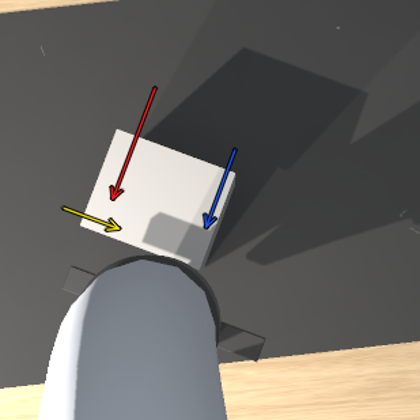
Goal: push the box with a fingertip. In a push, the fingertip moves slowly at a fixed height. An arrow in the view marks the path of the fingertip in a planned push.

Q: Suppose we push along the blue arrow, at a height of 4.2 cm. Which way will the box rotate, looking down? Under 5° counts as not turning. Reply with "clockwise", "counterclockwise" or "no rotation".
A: clockwise
